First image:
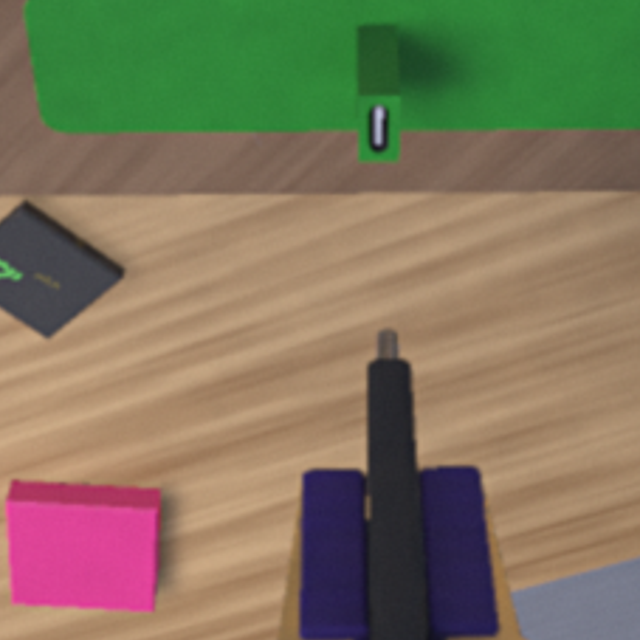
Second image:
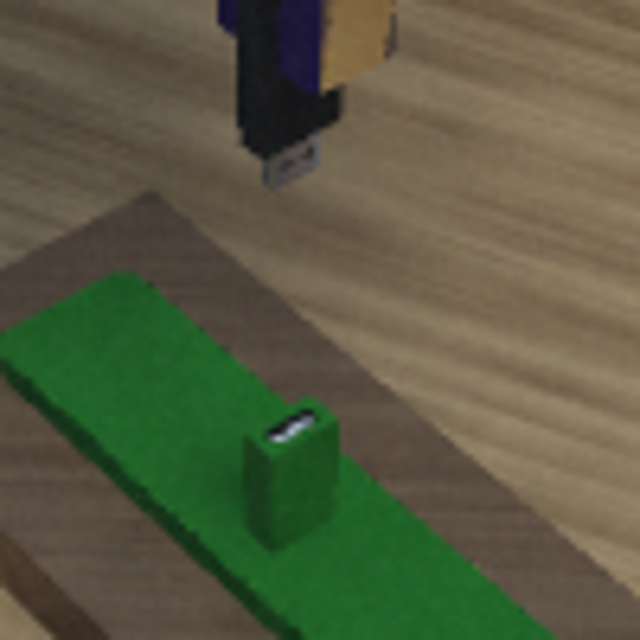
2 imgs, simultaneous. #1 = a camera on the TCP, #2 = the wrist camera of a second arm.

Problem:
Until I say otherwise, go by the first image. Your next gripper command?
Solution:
It's lined up and straight, so push it straight in.
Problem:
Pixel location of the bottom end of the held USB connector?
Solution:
[386, 352]
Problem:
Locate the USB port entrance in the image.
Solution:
[378, 129]
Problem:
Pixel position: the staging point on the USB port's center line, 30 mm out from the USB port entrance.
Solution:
[383, 268]
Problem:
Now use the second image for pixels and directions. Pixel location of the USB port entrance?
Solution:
[291, 425]
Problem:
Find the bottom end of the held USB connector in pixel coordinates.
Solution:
[291, 175]
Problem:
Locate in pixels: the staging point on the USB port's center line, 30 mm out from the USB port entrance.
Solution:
[291, 262]
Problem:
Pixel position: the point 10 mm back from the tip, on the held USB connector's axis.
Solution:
[290, 111]
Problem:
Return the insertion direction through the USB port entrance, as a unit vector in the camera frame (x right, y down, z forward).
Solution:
[0.02, 0.61, 0.79]
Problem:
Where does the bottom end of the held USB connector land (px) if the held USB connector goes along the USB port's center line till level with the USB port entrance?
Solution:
[291, 426]
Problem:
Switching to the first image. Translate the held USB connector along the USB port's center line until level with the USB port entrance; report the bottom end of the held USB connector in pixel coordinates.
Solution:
[378, 129]
